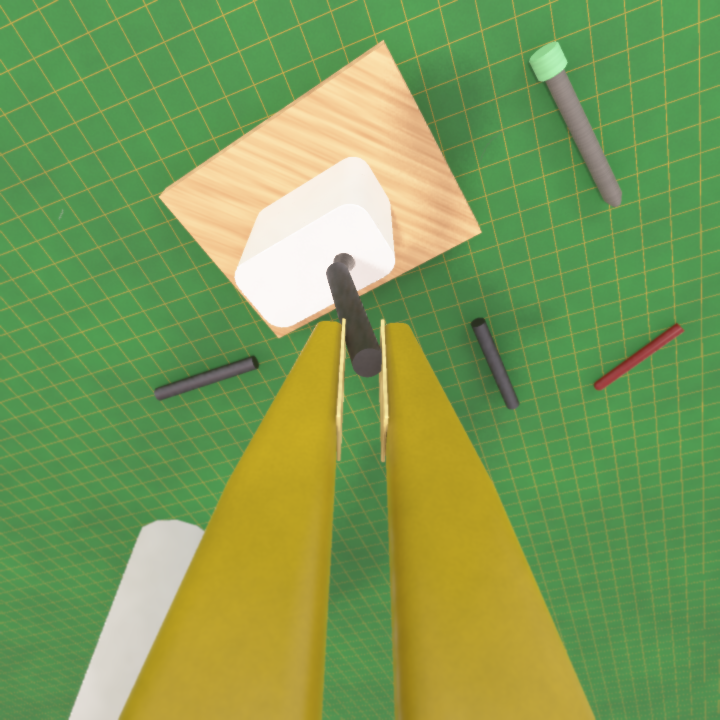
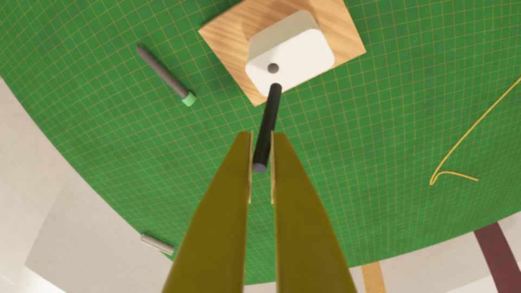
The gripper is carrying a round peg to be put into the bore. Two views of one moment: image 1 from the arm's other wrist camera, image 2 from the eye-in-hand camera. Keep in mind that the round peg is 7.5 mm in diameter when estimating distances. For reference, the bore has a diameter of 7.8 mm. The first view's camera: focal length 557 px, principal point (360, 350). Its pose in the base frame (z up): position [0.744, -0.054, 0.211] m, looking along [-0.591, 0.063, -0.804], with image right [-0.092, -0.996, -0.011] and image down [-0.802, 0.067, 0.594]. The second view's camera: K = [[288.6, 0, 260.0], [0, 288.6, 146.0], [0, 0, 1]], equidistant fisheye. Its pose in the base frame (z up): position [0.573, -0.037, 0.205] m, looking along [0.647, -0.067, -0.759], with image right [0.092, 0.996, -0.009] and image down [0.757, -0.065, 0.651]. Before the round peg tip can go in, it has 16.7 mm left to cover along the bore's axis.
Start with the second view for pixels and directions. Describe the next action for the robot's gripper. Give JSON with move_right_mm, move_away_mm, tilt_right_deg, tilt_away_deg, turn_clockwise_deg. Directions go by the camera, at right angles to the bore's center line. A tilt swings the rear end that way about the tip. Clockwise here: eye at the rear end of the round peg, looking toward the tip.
{"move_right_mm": -0.9, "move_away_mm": -5.2, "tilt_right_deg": 10, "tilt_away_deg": -8, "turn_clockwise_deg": 0}
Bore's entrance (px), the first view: (343, 263)
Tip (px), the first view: (337, 273)
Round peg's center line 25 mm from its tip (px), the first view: (347, 302)
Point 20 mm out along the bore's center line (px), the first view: (341, 292)
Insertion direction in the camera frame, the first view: [0.01, -0.59, 0.80]
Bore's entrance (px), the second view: (273, 68)
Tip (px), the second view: (276, 87)
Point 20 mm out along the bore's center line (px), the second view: (274, 82)
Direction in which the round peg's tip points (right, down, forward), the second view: [0.17, -0.75, 0.64]
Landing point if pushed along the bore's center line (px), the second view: (275, 75)
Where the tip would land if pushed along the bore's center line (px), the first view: (339, 250)

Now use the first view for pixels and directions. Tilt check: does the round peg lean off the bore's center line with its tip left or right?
Left

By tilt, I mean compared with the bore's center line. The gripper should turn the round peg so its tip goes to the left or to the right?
So the tip goes to the right.
